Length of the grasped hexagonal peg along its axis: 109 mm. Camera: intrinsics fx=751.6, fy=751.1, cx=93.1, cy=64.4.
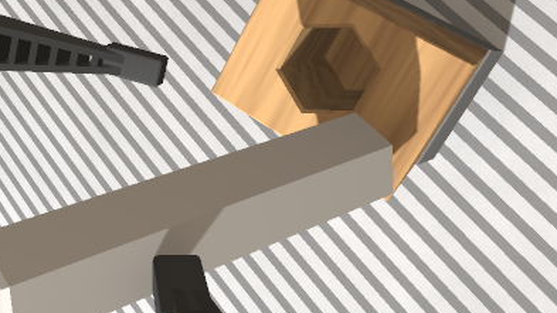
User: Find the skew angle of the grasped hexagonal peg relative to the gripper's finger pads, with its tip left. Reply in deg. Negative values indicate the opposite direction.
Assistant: -58

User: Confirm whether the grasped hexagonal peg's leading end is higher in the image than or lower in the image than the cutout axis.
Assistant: lower

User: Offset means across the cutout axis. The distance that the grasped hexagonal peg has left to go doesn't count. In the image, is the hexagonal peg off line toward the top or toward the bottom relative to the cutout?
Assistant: Toward the bottom

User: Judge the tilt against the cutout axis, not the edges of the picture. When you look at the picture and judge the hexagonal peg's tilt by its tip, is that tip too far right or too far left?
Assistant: The tip is too far right.

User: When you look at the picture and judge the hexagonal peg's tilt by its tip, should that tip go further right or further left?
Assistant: The tip should go further left.

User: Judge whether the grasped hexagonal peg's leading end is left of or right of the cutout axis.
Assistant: right

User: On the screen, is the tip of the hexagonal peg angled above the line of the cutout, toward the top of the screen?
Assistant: Yes

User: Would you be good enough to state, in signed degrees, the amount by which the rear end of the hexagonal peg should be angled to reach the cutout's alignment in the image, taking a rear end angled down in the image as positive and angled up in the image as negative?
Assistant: -8°

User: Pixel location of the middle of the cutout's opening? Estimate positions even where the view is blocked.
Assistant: (326, 69)

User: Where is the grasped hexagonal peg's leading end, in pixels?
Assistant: (359, 158)

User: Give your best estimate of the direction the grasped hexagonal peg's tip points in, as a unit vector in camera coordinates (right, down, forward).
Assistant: [0.85, -0.19, 0.50]

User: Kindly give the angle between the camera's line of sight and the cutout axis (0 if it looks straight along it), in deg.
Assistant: 14

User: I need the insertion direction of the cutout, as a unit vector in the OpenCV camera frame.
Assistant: [0.51, -0.08, 0.86]

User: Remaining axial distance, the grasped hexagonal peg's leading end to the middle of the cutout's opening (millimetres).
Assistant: Can't tell exactly when looking along the axis: about 0 to 12 mm. A look from the side would help.

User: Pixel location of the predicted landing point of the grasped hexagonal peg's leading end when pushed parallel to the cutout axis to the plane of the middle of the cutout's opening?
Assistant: (363, 154)

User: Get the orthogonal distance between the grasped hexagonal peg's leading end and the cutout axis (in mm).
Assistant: 25.1
